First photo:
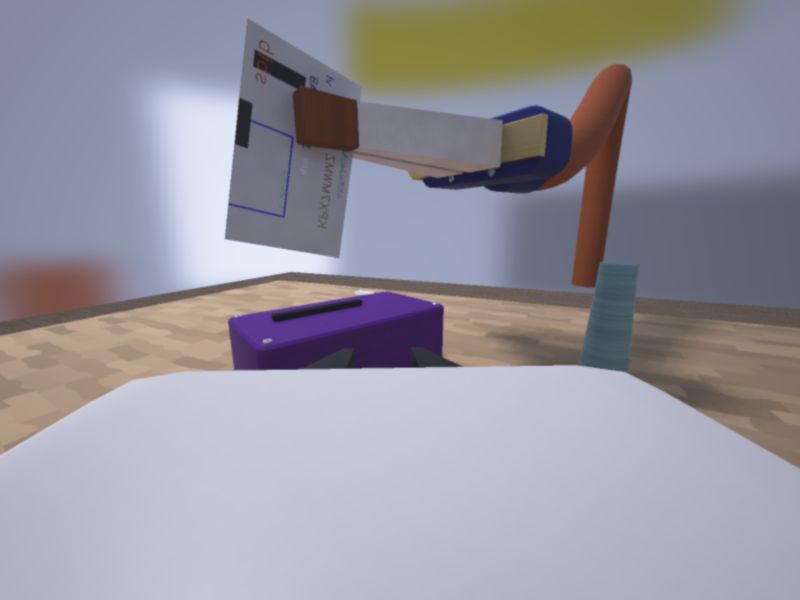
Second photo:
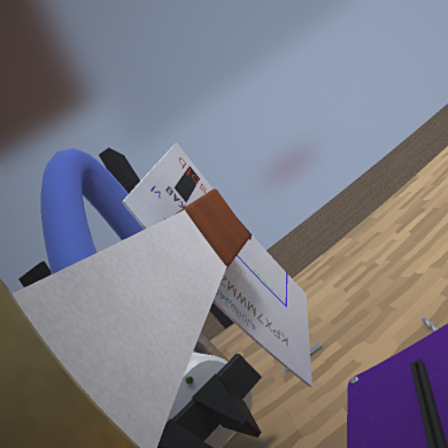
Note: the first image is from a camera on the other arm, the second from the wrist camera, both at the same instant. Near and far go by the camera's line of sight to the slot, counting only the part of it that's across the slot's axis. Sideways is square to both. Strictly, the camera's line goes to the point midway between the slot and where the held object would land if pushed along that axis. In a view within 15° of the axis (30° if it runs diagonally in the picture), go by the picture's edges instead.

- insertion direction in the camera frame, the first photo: [0.01, 0.97, 0.22]
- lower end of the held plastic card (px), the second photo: (308, 335)
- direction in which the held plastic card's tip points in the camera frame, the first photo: [-0.14, 0.99, 0.08]

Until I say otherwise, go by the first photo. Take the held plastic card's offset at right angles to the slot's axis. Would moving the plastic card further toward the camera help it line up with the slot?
No

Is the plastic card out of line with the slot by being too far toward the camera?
Yes

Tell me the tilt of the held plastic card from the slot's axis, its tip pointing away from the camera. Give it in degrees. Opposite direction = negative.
-6
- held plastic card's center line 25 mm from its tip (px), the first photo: (294, 195)
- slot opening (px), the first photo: (320, 306)
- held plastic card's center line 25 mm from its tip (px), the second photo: (267, 296)

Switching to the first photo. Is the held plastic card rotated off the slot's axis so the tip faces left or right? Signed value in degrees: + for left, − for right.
+11
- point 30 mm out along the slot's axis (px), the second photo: (378, 356)
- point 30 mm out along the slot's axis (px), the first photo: (317, 256)
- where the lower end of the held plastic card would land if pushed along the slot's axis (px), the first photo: (294, 324)

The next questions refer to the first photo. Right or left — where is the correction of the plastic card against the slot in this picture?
Right
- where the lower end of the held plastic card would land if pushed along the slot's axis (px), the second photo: (361, 391)
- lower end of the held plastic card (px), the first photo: (288, 249)
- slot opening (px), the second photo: (425, 406)

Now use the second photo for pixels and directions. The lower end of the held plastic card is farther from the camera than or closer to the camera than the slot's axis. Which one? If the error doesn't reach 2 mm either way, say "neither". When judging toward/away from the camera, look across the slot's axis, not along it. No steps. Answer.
farther
